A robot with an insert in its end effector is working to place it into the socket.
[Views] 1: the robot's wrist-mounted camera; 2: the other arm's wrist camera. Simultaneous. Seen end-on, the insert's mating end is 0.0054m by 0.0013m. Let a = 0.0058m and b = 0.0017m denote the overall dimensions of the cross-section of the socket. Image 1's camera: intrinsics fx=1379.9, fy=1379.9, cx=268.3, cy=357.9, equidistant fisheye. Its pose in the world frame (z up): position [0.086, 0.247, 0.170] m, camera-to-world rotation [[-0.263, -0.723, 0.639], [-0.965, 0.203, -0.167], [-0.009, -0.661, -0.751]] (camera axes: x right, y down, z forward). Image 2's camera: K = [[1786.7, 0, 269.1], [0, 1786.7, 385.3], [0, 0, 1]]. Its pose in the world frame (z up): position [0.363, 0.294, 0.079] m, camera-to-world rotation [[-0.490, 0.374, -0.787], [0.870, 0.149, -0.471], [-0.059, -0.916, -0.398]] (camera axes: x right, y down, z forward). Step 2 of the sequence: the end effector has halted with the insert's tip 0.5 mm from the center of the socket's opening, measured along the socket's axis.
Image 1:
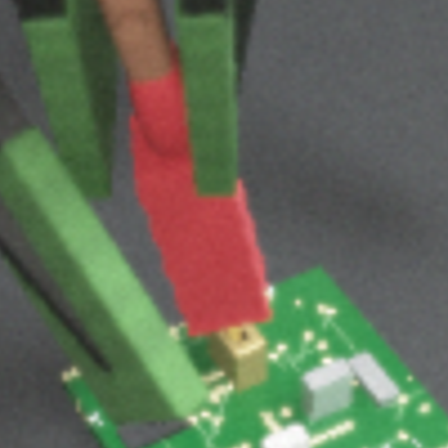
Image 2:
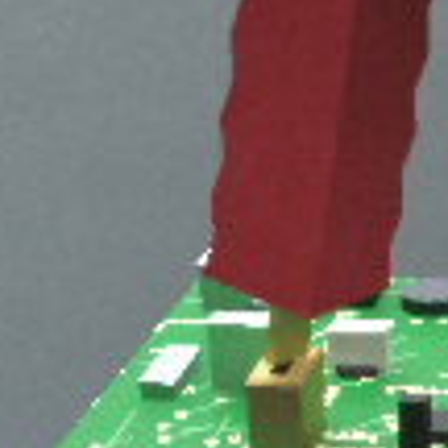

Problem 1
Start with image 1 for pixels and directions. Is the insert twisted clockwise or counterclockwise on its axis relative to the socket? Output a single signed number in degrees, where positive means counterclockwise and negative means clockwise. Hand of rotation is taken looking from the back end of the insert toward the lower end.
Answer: -23

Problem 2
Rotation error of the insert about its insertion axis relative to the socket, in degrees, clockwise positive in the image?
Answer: +23

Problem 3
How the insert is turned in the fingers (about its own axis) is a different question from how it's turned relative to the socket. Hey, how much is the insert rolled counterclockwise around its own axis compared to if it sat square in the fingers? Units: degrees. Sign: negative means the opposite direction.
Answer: 7

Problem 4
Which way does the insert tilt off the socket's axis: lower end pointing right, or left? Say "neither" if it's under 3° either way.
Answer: right

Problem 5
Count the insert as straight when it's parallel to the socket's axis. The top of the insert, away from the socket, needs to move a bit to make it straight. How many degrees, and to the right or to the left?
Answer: 9° to the right

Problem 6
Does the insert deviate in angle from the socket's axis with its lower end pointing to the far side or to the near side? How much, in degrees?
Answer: far side, 5°
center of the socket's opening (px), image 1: [236, 328]
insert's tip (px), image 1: [235, 326]
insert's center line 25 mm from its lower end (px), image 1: [201, 221]
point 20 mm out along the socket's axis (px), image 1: [232, 234]
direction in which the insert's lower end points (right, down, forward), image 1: [0.17, 0.57, 0.80]
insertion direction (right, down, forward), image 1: [0.01, 0.66, 0.75]
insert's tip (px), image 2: [285, 358]
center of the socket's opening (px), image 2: [284, 362]
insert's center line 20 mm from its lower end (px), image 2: [314, 159]
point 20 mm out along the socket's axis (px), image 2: [272, 159]
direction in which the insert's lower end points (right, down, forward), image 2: [-0.13, 0.89, 0.43]
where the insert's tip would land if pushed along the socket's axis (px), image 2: [285, 362]
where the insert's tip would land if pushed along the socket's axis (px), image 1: [235, 328]
